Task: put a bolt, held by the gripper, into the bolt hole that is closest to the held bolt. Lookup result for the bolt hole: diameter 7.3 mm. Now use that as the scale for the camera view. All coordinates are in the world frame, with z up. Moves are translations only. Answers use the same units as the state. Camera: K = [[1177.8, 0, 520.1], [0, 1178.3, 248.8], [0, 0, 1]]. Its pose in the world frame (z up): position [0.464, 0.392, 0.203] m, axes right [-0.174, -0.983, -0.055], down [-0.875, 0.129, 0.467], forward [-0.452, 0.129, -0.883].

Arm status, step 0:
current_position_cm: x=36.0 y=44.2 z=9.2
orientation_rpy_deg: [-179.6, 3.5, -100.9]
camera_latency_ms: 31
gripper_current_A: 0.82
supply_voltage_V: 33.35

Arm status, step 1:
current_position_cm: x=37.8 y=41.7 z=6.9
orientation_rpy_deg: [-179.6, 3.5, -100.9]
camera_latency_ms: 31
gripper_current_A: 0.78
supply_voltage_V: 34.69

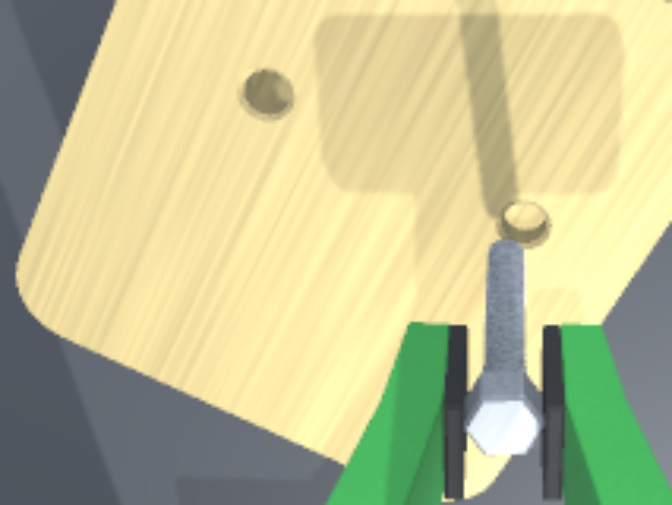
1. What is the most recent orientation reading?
[-179.6, 3.5, -100.9]
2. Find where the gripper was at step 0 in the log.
x=36.0 y=44.2 z=9.2
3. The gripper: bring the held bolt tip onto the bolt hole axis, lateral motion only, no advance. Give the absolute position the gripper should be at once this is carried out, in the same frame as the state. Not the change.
x=38.1 y=41.4 z=6.9
